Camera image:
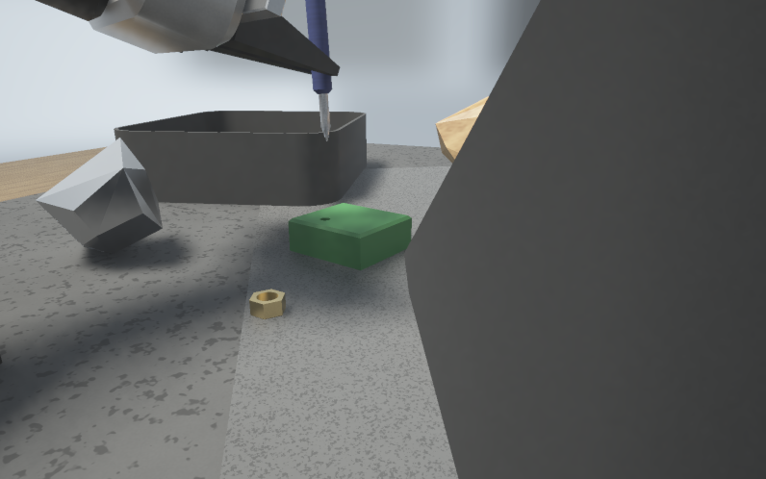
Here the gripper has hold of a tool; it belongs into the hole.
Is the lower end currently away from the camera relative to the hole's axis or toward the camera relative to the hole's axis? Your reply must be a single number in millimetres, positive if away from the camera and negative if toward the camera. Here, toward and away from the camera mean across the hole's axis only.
-1

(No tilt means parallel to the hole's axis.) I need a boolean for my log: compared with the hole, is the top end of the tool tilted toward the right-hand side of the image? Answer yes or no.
no

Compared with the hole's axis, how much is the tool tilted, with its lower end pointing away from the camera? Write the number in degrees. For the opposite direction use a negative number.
-5
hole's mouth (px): x=325, y=219
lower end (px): x=326, y=141
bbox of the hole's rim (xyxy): [320, 217, 330, 220]
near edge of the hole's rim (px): x=325, y=220
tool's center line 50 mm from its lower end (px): x=318, y=34
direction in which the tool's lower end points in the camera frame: [0.06, 0.97, 0.25]
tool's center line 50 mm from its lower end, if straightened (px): x=323, y=33
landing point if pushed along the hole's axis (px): x=329, y=219
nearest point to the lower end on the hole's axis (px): x=322, y=141
